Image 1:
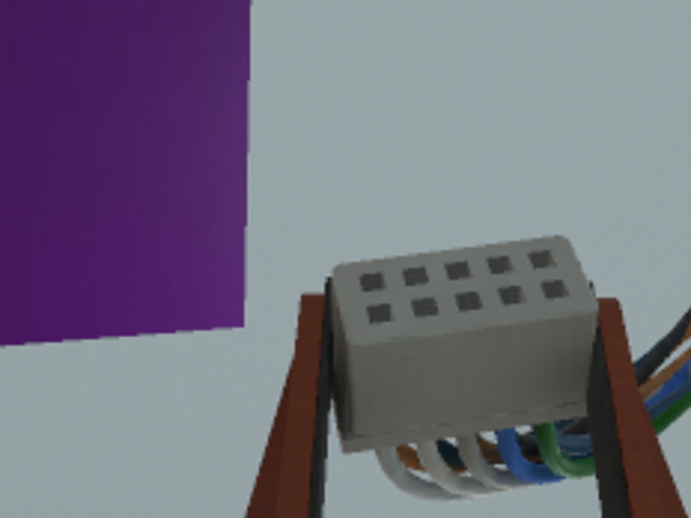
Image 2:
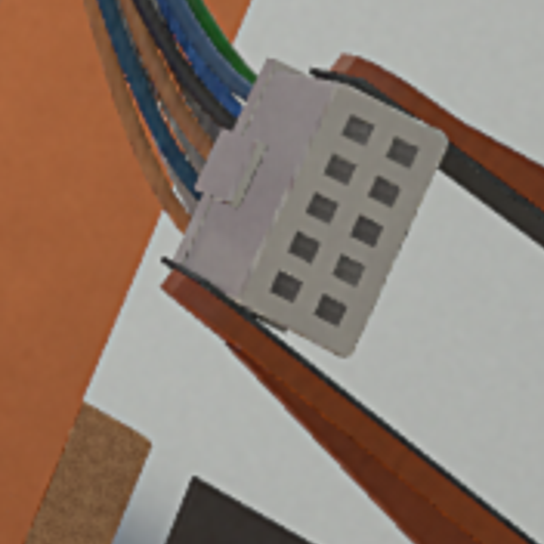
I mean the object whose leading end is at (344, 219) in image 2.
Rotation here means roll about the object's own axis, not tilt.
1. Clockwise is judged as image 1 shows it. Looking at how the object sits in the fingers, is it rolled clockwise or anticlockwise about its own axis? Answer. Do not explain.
Anticlockwise
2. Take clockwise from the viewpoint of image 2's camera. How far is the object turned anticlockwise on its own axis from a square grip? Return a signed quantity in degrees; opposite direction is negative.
12
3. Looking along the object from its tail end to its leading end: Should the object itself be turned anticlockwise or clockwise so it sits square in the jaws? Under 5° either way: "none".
Anticlockwise
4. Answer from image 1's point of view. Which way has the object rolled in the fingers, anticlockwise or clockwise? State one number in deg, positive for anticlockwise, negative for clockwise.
12
